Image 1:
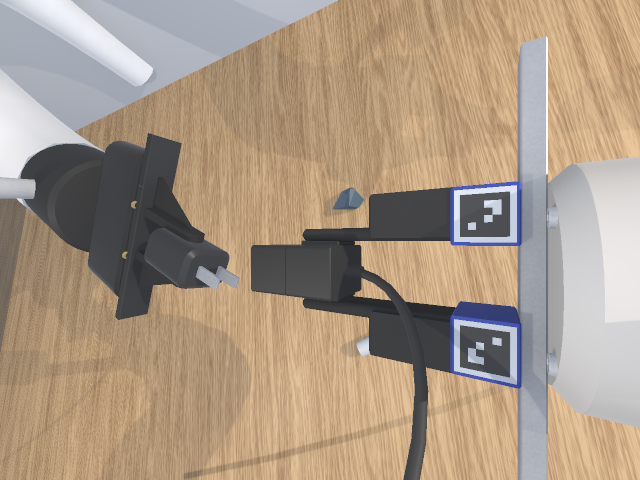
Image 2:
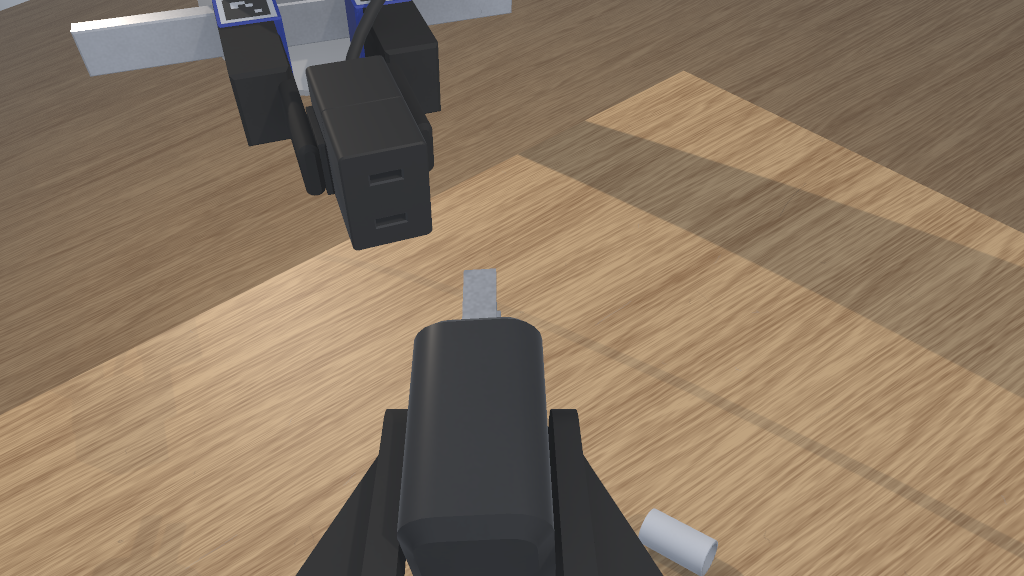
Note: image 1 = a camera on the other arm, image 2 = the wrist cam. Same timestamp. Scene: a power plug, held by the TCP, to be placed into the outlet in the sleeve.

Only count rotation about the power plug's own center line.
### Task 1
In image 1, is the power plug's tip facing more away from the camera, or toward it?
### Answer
toward
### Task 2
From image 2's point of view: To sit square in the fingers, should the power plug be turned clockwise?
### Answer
yes
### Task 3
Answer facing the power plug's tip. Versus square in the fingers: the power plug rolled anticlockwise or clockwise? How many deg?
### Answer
6° clockwise
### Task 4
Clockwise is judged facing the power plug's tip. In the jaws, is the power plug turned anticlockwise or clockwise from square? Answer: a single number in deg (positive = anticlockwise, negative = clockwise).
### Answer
-6
